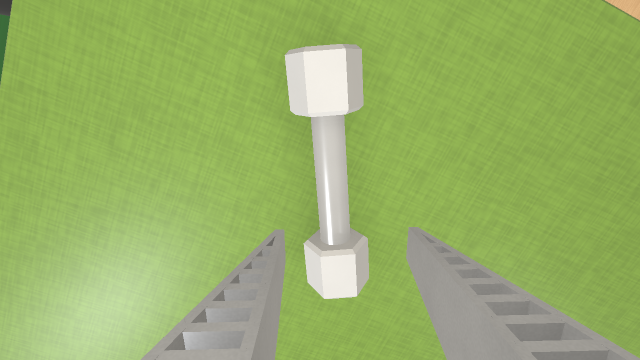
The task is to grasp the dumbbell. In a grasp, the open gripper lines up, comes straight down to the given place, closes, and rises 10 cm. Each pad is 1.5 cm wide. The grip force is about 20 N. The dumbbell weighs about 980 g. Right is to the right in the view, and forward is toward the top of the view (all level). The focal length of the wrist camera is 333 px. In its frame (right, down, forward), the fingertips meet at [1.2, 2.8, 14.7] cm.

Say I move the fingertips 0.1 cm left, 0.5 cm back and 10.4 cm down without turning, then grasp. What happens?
It slips out of the fingers as they lift.

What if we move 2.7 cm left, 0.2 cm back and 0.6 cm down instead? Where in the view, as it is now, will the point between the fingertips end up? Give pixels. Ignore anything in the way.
[286, 243]

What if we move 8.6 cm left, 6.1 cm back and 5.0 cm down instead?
[201, 293]
